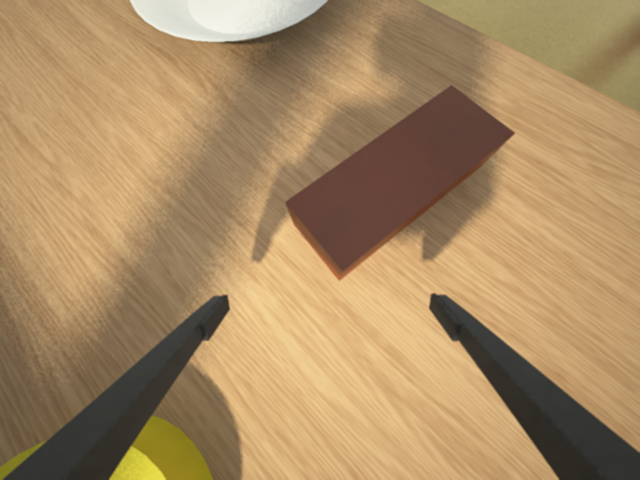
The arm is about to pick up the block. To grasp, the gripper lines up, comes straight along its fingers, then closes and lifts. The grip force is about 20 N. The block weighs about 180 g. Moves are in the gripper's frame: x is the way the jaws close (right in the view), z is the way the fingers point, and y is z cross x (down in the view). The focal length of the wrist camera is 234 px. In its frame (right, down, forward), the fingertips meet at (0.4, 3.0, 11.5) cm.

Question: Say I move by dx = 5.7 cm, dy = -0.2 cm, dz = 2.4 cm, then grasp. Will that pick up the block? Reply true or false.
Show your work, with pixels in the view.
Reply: Open fingertips: (342, 275) and (514, 274)
Their height above the table: 0.8 cm
Way in: a finger hits the block at (340, 276).
Answer: false

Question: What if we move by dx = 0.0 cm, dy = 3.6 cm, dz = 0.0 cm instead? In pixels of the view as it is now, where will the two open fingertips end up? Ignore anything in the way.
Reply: (238, 359) and (421, 360)
